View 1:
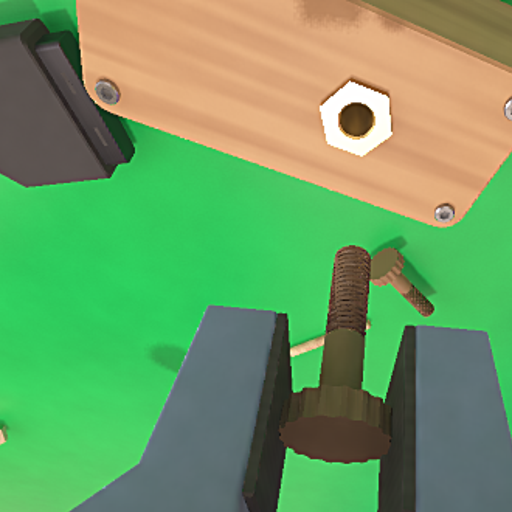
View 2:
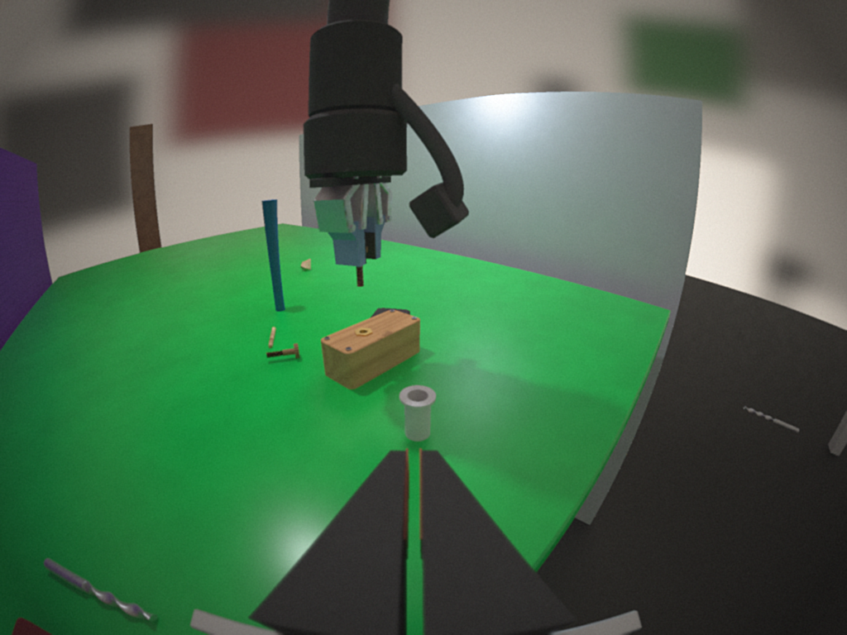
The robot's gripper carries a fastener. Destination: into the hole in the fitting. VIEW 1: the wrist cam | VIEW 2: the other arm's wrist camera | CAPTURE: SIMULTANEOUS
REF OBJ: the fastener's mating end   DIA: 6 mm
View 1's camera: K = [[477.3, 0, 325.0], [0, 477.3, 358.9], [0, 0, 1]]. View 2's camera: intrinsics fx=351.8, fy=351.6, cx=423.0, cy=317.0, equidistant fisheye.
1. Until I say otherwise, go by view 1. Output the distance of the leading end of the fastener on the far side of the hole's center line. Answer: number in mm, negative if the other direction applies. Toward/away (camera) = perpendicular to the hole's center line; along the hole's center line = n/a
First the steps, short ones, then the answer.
View 1: tip at (352, 258), hole at (356, 121)
View 2: tip at (360, 285), hole at (363, 331)
Let g be the gap along the axis, d the offset away from view 1's camera, and s the offset to the right in view 1
s ≈ 2.1 mm
In view 1 it looks 19.6 mm out along the axis: 0.49 g + 0.87 d - 0.02 s = 19.6
In view 2 it looks 36.7 mm out along the axis: 0.91 g + 0.23 d - 0.35 s = 36.7
Solving: g = 41.3 mm, d = -0.7 mm
Final answer: -0.7
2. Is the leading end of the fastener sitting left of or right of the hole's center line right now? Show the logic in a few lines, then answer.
Tip at (352, 258), hole at (356, 121)
Gap along the axis ≈ 41.4 mm
Pushed straight in, it lands at (366, 118)
Its miss has a component of 9.8 px right
Scale that way ≈ 4.76 px/mm
Offset = 9.8 / 4.76 = 2.1 mm
Final answer: right
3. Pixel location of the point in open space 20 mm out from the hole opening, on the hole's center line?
(349, 179)
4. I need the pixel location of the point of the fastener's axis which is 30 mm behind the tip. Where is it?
(336, 427)
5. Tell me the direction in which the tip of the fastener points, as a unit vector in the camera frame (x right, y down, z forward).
[0.10, -0.83, 0.55]
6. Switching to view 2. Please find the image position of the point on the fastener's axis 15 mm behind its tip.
(359, 268)
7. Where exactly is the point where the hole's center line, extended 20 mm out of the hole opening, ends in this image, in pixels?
(362, 309)
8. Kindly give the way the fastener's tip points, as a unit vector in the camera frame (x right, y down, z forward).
[0.00, 0.92, 0.39]
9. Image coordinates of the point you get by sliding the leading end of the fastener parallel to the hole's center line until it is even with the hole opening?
(363, 332)
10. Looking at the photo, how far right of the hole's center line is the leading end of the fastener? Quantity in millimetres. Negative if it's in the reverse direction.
-0.4
